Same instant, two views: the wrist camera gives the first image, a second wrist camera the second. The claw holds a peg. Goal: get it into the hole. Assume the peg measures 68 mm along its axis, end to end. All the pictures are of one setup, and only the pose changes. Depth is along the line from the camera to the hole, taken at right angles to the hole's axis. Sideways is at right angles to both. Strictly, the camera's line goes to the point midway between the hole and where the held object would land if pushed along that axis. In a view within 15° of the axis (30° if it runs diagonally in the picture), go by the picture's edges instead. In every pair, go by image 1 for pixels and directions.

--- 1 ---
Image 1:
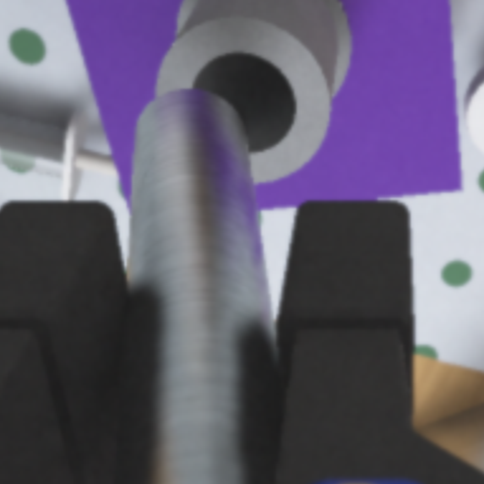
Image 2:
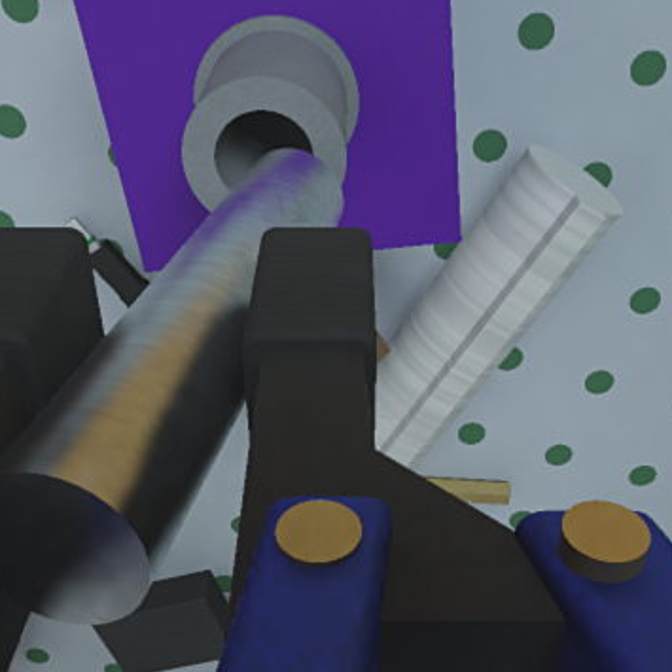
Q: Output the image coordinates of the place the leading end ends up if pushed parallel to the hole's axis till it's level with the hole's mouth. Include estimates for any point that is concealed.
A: (208, 101)

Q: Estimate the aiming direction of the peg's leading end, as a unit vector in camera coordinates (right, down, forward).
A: [-0.18, -0.60, 0.78]

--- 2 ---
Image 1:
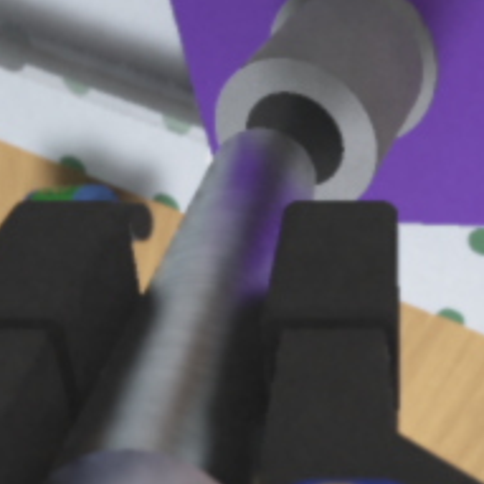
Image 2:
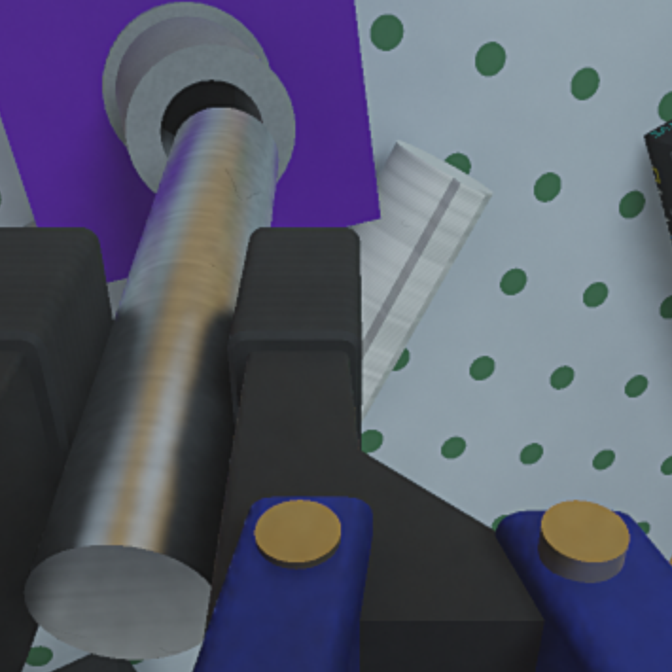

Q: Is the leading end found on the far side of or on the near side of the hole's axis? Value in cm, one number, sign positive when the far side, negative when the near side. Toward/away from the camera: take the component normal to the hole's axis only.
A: -0.02

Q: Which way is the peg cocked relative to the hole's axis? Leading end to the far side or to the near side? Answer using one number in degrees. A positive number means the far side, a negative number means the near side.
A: 18

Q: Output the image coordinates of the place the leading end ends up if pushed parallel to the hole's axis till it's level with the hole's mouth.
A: (294, 139)

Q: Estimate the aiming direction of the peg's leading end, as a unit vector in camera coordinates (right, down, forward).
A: [0.00, -0.48, 0.88]
